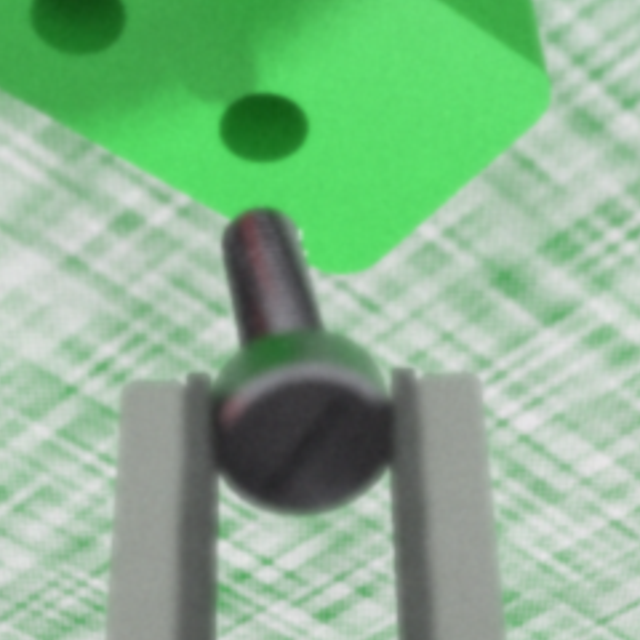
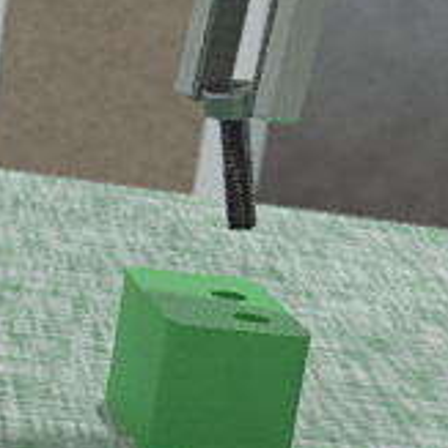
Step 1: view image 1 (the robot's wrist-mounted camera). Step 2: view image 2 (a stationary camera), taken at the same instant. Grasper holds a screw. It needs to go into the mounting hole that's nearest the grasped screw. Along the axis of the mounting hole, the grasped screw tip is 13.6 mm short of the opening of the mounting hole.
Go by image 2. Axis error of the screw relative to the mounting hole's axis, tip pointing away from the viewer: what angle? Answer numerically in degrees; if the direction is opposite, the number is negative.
+9

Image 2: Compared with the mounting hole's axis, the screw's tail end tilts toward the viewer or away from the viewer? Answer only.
toward

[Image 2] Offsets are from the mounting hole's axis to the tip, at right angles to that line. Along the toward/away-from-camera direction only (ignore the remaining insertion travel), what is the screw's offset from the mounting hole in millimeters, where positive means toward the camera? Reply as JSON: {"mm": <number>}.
{"mm": 1}

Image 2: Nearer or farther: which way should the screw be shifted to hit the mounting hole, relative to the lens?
Farther

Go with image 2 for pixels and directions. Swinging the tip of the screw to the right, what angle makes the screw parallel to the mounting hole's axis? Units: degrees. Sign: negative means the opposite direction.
-13
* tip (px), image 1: (260, 239)
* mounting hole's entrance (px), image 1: (263, 128)
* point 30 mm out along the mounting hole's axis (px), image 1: (273, 408)
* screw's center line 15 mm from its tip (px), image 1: (283, 343)
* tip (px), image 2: (241, 226)
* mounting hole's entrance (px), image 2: (229, 295)
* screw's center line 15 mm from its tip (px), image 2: (236, 151)
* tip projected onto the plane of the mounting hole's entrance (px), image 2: (230, 296)
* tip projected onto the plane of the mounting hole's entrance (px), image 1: (256, 123)

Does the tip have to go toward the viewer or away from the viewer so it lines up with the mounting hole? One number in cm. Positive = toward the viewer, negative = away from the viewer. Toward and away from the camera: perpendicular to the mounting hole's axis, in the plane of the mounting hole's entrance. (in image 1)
0.0
